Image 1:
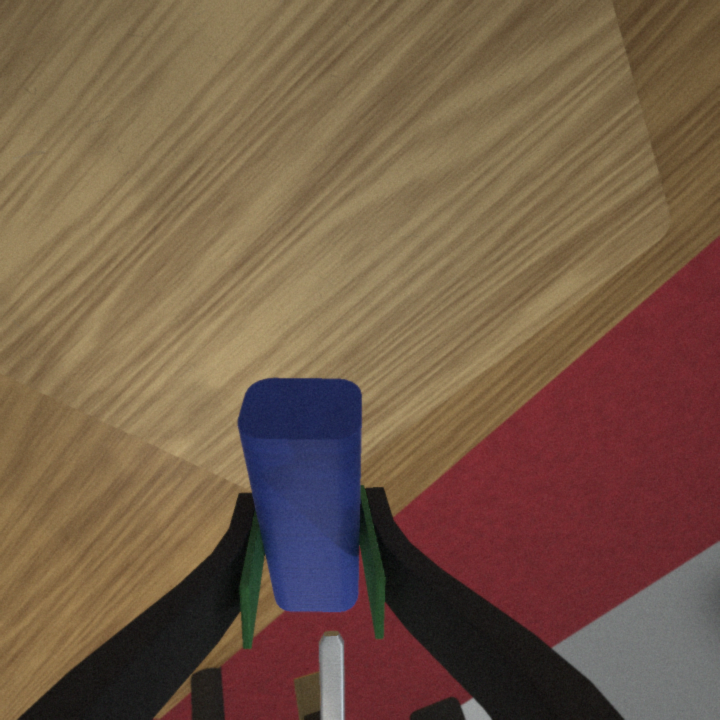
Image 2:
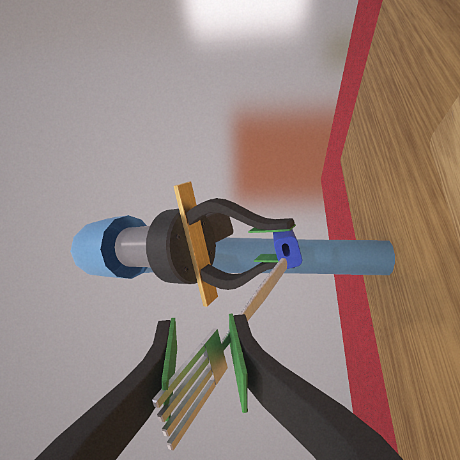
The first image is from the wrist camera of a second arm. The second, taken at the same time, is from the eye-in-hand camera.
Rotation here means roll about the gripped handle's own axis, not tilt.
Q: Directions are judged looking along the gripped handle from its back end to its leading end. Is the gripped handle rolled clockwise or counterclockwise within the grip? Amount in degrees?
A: counterclockwise, 14°
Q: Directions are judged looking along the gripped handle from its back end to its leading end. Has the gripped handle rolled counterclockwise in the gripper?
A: yes
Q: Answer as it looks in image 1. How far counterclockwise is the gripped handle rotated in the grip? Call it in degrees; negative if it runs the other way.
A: -14
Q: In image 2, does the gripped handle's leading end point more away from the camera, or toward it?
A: away
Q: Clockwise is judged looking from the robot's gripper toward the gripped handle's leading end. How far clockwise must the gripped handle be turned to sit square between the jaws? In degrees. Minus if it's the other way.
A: 14
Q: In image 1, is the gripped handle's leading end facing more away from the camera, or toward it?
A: toward
